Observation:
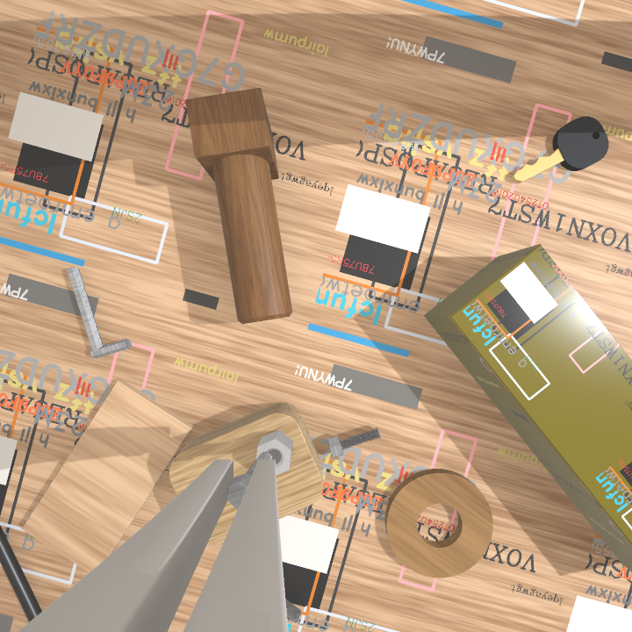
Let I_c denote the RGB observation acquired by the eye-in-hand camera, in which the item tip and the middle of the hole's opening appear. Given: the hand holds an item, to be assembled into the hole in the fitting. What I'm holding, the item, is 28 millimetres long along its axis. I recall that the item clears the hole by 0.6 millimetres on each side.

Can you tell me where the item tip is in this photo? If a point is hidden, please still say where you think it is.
(265, 457)
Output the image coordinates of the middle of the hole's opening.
(273, 458)
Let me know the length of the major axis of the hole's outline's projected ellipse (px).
15
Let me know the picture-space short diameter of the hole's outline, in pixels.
15
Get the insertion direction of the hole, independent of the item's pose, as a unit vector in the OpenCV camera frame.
[0.00, -0.02, 1.00]
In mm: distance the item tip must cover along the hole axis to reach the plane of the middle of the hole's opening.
4 mm
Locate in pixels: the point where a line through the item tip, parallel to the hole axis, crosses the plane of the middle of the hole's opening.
(267, 453)
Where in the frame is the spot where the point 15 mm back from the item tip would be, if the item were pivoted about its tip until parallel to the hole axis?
(259, 475)
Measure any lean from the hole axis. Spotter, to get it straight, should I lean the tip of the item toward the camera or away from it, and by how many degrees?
Away from the camera, 4°
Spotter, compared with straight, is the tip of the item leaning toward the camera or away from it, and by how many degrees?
Toward the camera, 4°
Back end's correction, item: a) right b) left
a
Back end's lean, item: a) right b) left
b
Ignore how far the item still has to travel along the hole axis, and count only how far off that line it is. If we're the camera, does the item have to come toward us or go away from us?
away from us
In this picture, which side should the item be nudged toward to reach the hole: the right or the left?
It should be nudged toward the right.
